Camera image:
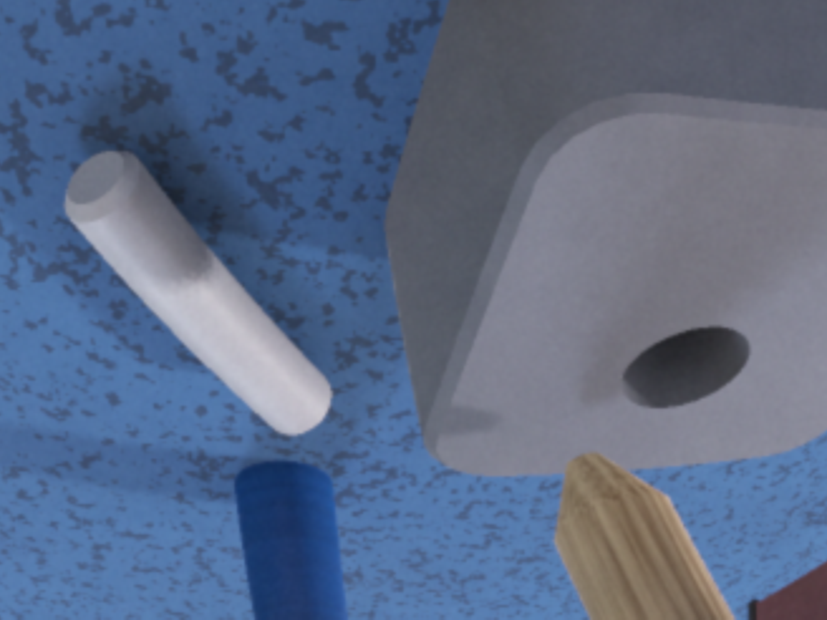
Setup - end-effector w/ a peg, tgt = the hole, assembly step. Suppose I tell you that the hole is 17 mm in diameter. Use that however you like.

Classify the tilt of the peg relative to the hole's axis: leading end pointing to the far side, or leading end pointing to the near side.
near side
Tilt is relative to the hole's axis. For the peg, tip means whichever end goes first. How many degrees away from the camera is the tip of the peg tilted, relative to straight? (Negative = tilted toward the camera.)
-9°
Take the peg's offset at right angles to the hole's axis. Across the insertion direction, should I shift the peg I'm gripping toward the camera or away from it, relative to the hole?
I should shift it toward the camera.
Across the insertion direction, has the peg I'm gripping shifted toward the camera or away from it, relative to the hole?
It has shifted away from the camera.
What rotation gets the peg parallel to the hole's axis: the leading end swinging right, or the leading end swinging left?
right
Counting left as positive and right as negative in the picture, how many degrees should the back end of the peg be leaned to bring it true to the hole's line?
5°
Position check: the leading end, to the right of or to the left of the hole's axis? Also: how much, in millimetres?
16.1 mm left
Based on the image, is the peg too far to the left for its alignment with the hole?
Yes
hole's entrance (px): (686, 369)
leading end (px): (583, 461)
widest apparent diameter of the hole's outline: 135 px
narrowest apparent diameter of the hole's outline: 69 px
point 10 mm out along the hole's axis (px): (715, 432)
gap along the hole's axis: 5.8 mm
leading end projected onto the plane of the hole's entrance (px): (570, 423)
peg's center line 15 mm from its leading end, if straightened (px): (621, 564)
